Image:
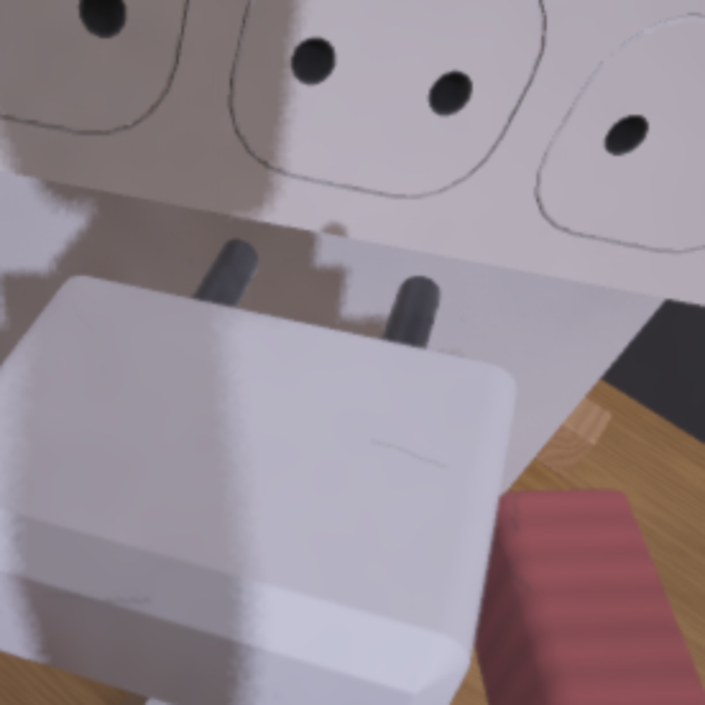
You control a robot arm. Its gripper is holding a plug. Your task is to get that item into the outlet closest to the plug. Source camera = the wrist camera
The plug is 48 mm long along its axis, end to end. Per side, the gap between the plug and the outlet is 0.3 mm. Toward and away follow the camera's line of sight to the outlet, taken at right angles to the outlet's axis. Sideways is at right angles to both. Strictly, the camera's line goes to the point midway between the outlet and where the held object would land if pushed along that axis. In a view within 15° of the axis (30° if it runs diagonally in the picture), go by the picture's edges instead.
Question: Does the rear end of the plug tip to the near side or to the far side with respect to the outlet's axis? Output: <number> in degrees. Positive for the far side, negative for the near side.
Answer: -9.8
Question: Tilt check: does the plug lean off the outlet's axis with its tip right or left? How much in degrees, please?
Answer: Right, 18.5°
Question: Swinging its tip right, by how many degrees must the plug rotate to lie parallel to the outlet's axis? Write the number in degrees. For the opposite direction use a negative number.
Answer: -18.5
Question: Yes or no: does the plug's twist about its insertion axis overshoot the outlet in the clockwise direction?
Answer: No
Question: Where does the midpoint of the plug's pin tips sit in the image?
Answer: (328, 273)
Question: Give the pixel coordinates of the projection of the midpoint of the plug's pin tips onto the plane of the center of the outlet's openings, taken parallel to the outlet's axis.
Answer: (296, 85)
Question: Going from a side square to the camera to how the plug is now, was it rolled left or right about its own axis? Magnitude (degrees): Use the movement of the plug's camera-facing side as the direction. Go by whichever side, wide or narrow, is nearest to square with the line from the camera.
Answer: Left, 14.4°
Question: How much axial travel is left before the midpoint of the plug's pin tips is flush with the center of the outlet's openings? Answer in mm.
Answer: 38.7 mm
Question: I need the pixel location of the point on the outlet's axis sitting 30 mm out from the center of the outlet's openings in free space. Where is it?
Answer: (423, 214)
